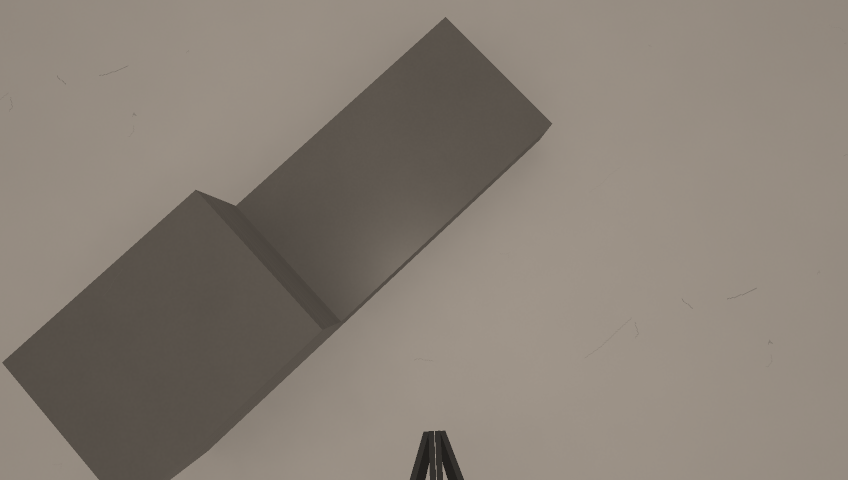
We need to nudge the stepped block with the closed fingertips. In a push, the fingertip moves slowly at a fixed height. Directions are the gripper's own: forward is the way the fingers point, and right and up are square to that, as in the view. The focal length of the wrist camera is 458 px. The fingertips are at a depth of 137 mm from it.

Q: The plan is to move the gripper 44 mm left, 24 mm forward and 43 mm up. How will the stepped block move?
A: It slides along with almost no turn.
